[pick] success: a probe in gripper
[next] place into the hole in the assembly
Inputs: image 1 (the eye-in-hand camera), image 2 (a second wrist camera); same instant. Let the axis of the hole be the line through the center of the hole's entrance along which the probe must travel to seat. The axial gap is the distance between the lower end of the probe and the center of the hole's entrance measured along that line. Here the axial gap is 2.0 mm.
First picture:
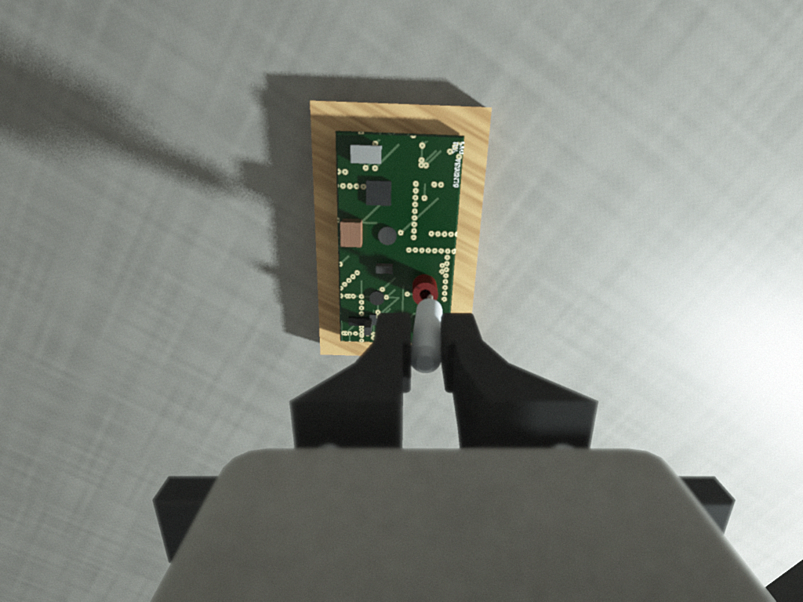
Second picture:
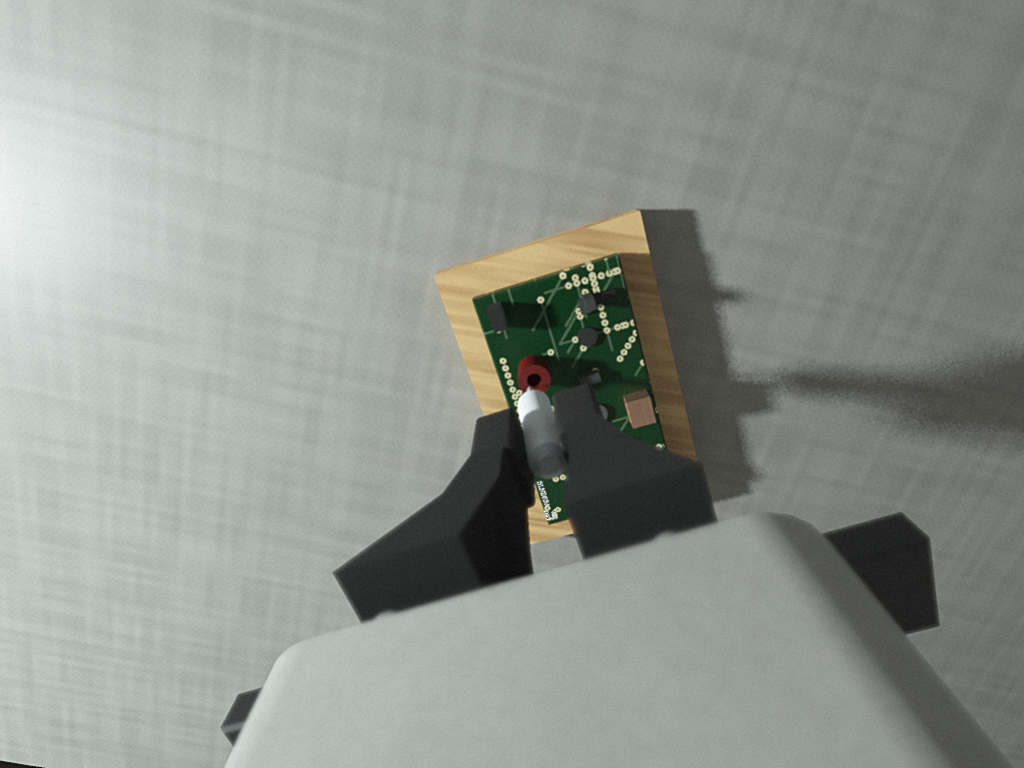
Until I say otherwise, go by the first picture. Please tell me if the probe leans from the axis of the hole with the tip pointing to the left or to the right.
Right
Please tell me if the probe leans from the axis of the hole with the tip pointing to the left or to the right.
Right
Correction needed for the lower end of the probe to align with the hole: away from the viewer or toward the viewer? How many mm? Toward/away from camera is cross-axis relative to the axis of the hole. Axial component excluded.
1 mm away
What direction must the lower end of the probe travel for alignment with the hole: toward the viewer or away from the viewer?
Away
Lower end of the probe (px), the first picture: (430, 294)
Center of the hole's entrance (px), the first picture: (425, 294)
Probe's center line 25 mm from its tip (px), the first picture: (428, 322)
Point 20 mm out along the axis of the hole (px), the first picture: (427, 316)
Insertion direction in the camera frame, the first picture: [0.00, -0.37, 0.93]
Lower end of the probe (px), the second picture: (529, 387)
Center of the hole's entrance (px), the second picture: (534, 380)
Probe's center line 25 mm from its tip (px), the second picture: (537, 419)
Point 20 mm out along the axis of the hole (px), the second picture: (535, 406)
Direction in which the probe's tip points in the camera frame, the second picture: [-0.07, -0.31, 0.95]
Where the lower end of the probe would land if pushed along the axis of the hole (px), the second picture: (529, 384)
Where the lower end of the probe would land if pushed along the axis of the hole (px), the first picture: (430, 292)
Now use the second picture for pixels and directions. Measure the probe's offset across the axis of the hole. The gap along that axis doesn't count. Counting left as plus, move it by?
-2 mm
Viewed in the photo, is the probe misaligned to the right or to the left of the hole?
Left
